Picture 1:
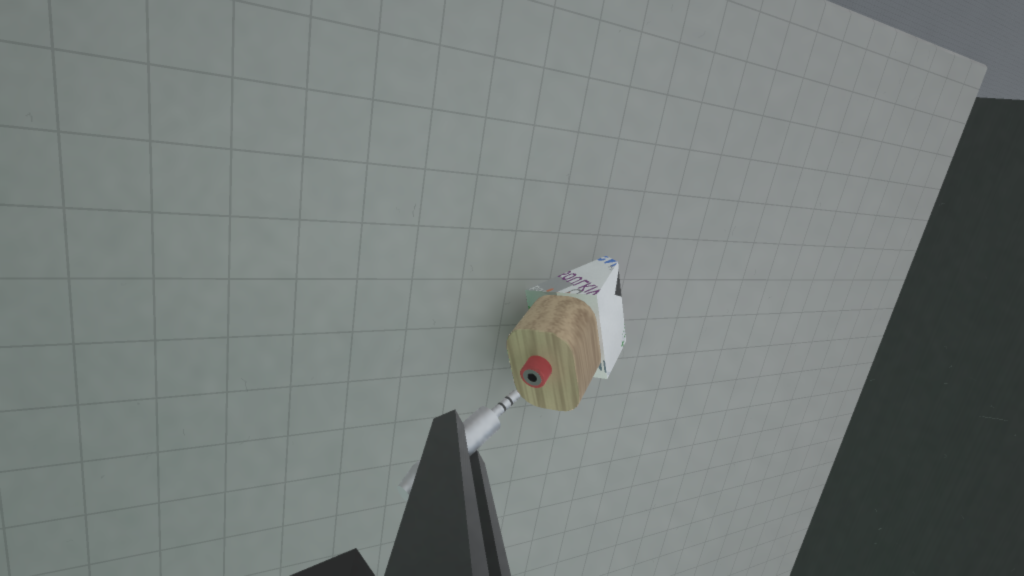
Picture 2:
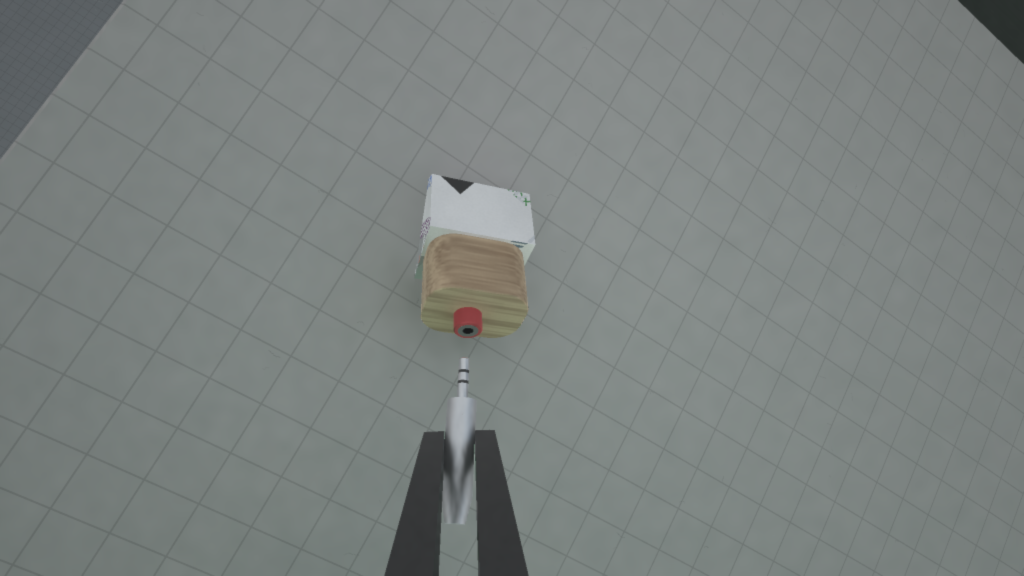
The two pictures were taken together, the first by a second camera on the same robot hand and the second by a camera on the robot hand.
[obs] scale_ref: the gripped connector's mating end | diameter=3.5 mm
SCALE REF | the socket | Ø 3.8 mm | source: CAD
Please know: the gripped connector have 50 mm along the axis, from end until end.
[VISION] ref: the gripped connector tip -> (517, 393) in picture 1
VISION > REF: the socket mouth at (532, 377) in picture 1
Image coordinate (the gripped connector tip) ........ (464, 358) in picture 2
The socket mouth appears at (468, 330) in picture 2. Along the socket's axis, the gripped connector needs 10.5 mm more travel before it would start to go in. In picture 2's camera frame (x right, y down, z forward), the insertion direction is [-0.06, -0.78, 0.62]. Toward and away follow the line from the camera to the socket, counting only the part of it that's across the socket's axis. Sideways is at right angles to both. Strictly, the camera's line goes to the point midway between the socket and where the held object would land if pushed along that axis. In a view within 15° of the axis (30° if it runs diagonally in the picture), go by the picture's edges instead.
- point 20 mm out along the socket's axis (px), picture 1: (507, 415)
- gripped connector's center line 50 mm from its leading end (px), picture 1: (405, 493)
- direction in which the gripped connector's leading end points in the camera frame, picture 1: [0.64, -0.46, 0.61]
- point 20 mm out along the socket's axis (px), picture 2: (468, 383)
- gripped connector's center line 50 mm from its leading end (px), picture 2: (455, 522)
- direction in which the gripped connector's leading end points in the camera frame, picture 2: [0.02, -0.91, 0.41]
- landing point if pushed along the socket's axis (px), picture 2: (464, 331)
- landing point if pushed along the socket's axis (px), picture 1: (529, 374)

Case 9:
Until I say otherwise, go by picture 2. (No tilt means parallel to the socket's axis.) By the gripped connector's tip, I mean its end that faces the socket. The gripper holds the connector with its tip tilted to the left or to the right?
The tip is tilted to the right.

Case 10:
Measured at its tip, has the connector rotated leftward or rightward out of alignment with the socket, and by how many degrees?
Rightward, 4°

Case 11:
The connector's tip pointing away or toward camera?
toward

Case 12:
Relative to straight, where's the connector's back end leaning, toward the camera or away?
It's leaning away from the camera.

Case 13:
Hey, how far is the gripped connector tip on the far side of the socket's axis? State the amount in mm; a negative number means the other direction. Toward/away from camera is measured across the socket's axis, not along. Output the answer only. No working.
0

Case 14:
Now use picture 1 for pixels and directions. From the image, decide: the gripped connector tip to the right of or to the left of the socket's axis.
left

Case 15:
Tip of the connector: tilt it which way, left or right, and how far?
12° to the left

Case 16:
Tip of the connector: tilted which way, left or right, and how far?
12° to the right
